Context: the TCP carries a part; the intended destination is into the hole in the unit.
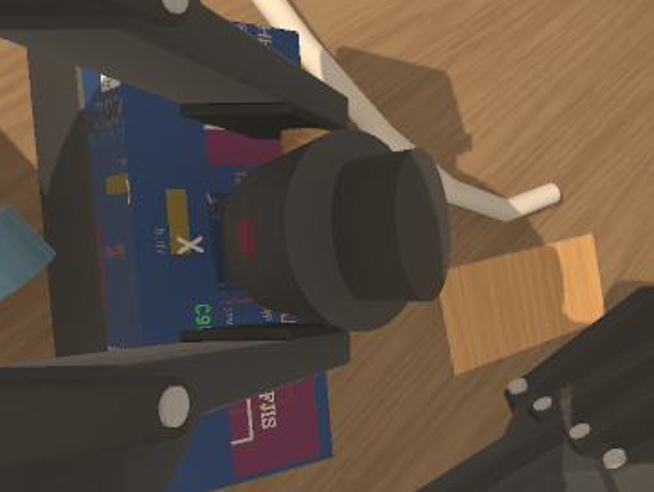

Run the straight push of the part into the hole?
Yes. It's lined up and straight, so guide it straight in.
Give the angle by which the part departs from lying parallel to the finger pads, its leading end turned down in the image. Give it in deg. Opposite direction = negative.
0.0
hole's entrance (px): (244, 240)
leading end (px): (246, 240)
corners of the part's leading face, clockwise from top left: (217, 200), (267, 199), (273, 279), (225, 283)
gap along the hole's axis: 0.9 mm
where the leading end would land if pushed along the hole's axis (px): (244, 240)
